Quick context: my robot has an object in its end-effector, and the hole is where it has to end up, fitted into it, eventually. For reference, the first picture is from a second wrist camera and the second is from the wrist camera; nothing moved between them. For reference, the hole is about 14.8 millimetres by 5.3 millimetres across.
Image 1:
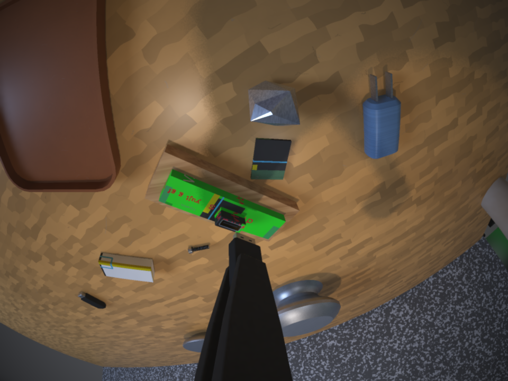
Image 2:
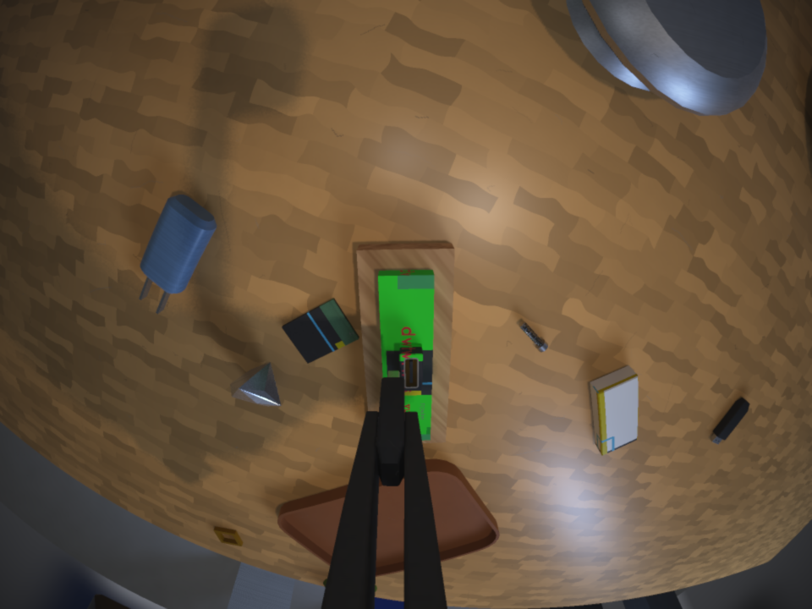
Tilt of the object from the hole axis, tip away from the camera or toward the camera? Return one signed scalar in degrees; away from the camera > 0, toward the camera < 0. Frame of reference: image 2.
-4

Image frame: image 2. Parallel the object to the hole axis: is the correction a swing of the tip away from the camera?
Yes

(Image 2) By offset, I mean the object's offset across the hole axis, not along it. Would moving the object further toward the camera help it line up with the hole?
No

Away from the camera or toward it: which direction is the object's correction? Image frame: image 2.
Away from the camera.
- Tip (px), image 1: (244, 237)
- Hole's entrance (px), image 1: (230, 225)
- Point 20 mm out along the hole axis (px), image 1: (232, 248)
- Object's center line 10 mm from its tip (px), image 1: (244, 249)
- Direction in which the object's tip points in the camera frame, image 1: [-0.09, -0.59, 0.80]
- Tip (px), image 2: (393, 384)
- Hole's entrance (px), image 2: (411, 373)
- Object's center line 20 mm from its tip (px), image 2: (392, 419)
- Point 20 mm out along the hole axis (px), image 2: (412, 401)
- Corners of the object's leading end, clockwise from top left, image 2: (387, 370), (399, 370), (399, 397), (388, 397)
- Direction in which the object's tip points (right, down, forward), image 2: [0.00, -0.45, 0.89]
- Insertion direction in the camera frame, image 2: [-0.01, -0.39, 0.92]
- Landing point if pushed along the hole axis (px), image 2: (394, 365)
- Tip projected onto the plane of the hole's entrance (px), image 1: (241, 220)

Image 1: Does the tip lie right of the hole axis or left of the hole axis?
Right

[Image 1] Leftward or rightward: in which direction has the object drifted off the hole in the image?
Rightward
